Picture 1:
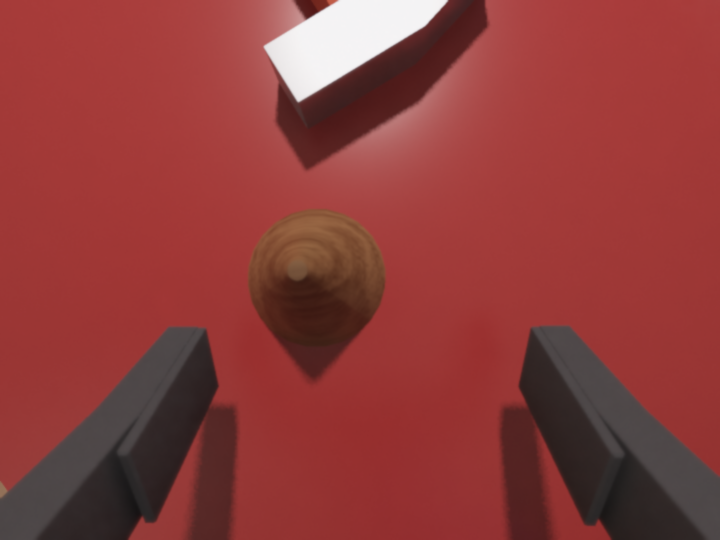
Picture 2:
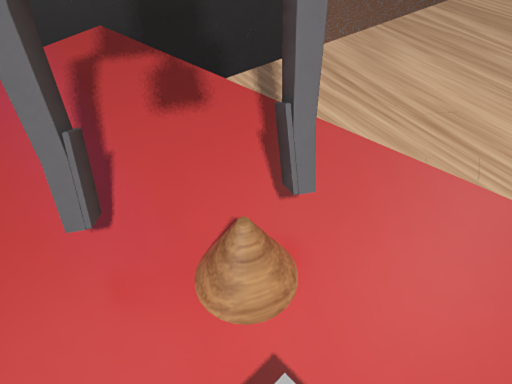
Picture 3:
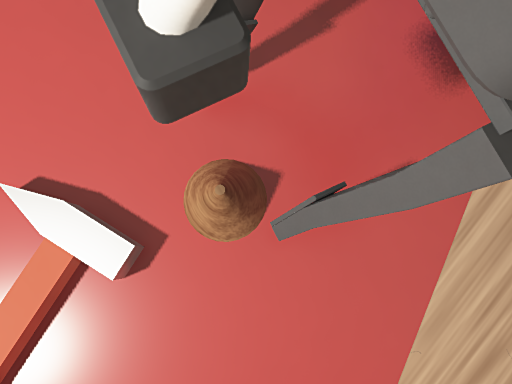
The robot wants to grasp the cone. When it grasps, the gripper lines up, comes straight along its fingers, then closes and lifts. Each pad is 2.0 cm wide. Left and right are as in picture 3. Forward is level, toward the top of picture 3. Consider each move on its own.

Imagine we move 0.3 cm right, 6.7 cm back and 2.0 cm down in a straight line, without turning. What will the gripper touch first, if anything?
The cone

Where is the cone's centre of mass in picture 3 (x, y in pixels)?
(223, 197)

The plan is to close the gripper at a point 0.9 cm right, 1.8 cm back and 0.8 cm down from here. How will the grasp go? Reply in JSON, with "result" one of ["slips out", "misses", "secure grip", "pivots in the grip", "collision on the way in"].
{"result": "misses"}
